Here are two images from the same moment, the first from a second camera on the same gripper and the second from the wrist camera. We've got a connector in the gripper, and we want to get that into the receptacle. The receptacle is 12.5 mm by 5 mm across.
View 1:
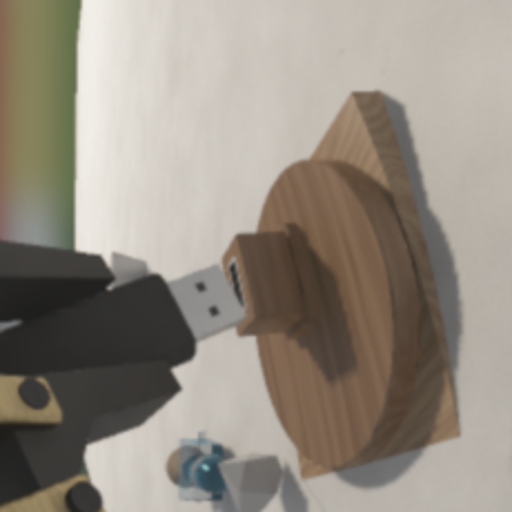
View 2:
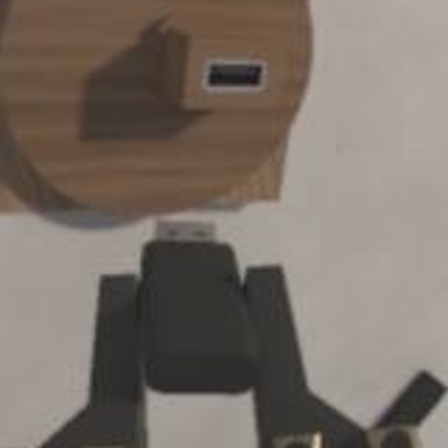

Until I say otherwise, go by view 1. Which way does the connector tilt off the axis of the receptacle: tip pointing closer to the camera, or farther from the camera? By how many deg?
farther, 7°
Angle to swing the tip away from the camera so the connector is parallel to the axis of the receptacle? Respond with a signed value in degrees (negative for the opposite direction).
-7
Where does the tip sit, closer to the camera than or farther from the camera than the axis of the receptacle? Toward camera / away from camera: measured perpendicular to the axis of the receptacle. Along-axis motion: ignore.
closer
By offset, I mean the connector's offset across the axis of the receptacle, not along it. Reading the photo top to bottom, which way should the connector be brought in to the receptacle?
Toward the top
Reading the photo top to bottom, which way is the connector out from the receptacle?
Toward the bottom
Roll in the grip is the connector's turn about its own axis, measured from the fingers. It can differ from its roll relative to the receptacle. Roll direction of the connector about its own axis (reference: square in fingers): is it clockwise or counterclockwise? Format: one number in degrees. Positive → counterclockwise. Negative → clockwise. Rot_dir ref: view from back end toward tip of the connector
-8
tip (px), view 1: [229, 293]
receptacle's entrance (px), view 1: [236, 286]
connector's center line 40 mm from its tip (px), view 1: [35, 370]
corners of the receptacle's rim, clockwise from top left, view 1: [234, 259], [245, 305], [239, 313], [229, 267]
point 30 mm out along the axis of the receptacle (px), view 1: [118, 295]
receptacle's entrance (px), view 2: [235, 75]
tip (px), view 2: [184, 230]
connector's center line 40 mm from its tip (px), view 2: [197, 343]
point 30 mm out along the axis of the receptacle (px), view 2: [301, 120]
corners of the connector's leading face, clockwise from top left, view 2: [155, 219], [214, 221], [212, 241], [154, 239]
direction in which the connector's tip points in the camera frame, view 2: [-0.08, -0.32, 0.94]
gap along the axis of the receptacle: 13.2 mm
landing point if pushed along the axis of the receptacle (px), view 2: [164, 204]
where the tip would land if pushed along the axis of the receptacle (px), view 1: [291, 288]
